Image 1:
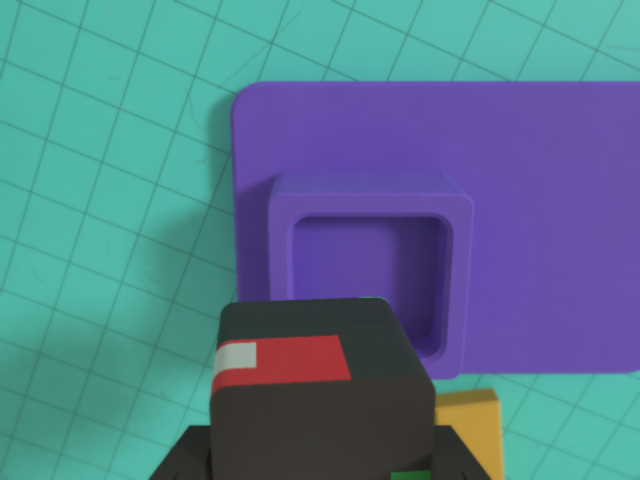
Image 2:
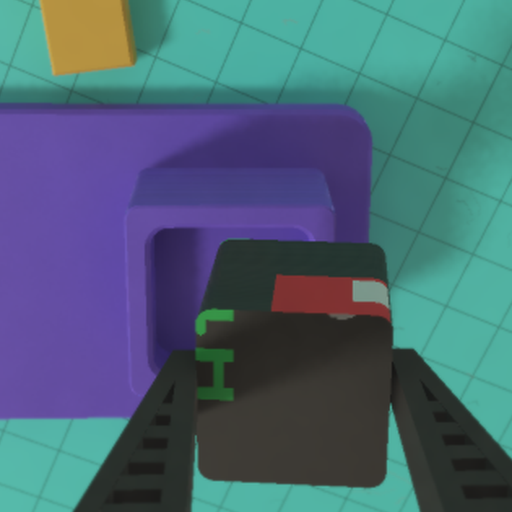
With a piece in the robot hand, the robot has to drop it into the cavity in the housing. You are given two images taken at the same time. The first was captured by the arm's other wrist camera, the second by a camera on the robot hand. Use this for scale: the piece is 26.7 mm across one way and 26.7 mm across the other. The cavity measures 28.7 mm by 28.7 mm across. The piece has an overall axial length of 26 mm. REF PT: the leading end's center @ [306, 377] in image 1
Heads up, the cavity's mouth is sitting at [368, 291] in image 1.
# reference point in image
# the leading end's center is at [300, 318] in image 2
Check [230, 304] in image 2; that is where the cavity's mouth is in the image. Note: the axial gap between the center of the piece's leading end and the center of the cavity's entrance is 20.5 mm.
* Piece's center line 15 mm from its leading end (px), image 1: [315, 429]
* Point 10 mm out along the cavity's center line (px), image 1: [372, 312]
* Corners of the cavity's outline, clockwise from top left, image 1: [291, 217], [449, 217], [440, 360], [293, 360]
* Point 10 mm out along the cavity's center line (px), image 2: [230, 328]
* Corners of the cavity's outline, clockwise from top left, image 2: [149, 229], [311, 229], [308, 374], [153, 376]
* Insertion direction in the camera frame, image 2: [-0.04, -0.29, 0.96]
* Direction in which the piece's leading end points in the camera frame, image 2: [0.06, -0.30, 0.95]
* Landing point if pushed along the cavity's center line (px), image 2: [293, 269]
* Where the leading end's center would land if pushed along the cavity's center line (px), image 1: [309, 324]
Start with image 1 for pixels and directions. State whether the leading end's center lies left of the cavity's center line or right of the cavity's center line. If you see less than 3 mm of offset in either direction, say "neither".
Left
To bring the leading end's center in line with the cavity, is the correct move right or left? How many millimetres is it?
11.7 mm right
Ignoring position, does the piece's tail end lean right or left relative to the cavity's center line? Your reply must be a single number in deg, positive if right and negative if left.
6
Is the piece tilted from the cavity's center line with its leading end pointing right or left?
Left
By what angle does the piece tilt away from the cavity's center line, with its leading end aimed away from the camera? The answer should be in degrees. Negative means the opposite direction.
0
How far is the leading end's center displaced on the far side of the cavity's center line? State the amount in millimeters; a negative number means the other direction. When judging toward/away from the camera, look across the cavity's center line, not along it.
5.8
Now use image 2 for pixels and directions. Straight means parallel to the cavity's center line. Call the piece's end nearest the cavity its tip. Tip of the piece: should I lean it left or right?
Left.
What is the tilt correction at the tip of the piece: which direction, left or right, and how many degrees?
Left, 6°
